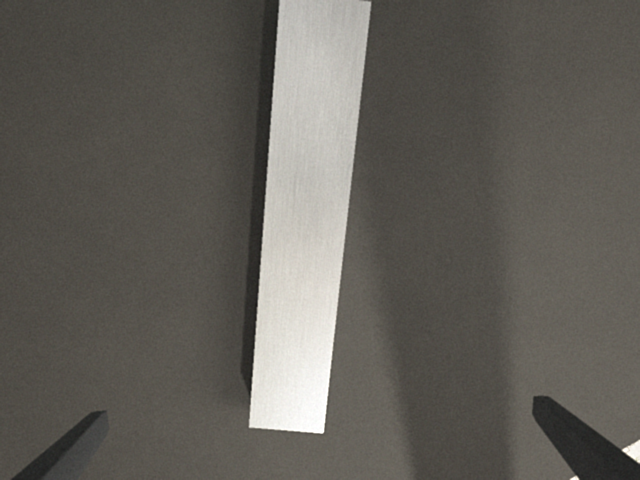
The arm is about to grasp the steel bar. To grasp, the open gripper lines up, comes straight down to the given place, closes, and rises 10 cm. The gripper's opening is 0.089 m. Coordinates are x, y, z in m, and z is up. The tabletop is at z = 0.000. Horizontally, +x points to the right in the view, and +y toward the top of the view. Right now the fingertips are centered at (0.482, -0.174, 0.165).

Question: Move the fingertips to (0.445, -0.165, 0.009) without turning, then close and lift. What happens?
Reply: A finger hits the steel bar on the way in.

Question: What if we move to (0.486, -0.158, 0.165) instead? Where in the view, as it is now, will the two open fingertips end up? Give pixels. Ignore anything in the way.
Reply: (115, 344) and (556, 329)

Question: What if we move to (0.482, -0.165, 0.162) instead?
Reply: (110, 372) and (530, 358)
